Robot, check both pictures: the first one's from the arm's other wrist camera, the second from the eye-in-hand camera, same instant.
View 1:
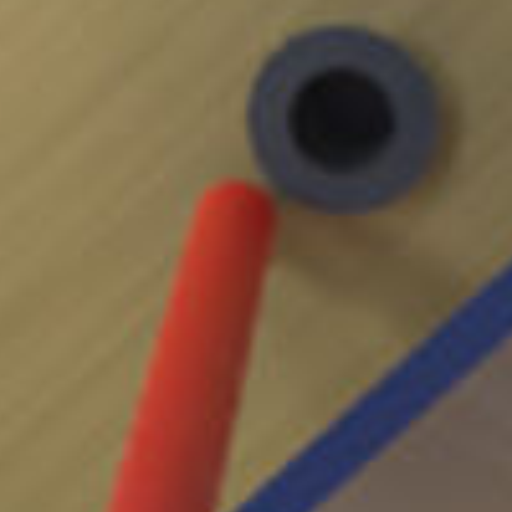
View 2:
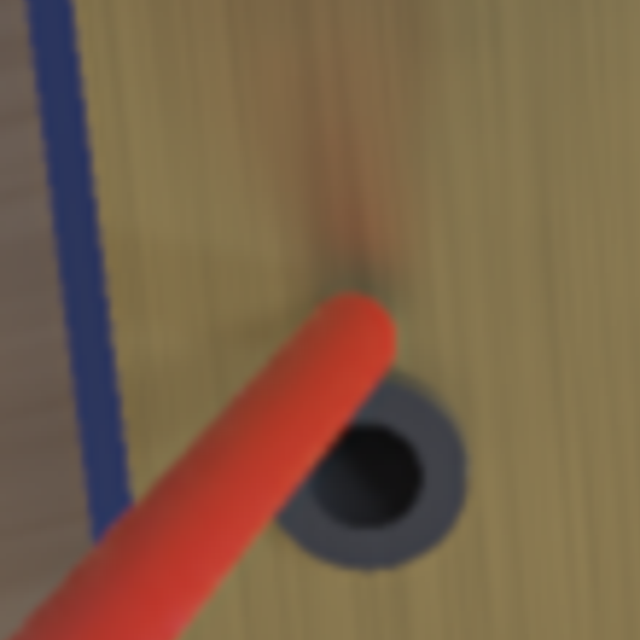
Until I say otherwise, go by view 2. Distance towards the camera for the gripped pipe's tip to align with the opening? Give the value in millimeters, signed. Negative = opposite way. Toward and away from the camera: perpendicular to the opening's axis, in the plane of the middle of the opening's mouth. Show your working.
Leading end at [351, 339], opening at [365, 476]
Gap along the axis ≈ 2.3 mm
Pushed straight in, it lands at [353, 330]
Its miss has a component of 142.1 px towards the camera
Scale that way ≈ 10.65 px/mm
Offset = 142.1 / 10.65 = 13.3 mm
=> -13.3
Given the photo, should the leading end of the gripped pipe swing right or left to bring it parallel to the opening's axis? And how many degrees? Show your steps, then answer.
Leading end at [351, 339]
50 mm back along its center line: [205, 509]
If it were straight, that would be at [312, 567]
The difference has a component of 114.4 px left
At about 14.04 px/mm, that's 114.4 / 14.04 = 8.1 mm
Its rear end leans asin(8.1 / 50) = 9° that way, so its leading end points right
=> Left, 9 degrees
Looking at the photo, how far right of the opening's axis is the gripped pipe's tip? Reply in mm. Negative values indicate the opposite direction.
-3.1
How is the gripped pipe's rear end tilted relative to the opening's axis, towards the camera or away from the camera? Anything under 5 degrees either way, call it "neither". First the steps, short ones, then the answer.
Leading end at [351, 339]
50 mm back along its center line: [205, 509]
If it were straight, that would be at [312, 567]
The difference has a component of 37.1 px towards the camera
At about 12.93 px/mm, that's 37.1 / 12.93 = 2.9 mm
Its rear end leans asin(2.9 / 50) = 3° that way, so its leading end points away from the camera
=> neither
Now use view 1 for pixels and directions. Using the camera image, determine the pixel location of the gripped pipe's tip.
[236, 219]
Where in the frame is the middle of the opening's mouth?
[341, 121]
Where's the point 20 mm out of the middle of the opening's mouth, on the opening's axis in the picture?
[321, 155]
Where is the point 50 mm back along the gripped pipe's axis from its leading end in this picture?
[180, 441]
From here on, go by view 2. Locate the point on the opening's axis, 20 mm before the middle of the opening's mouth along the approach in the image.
[353, 565]
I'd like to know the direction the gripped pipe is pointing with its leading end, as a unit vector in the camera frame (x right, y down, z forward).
[0.17, -0.24, 0.96]
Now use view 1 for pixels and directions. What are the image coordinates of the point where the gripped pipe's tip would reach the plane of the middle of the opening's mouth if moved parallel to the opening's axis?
[239, 215]
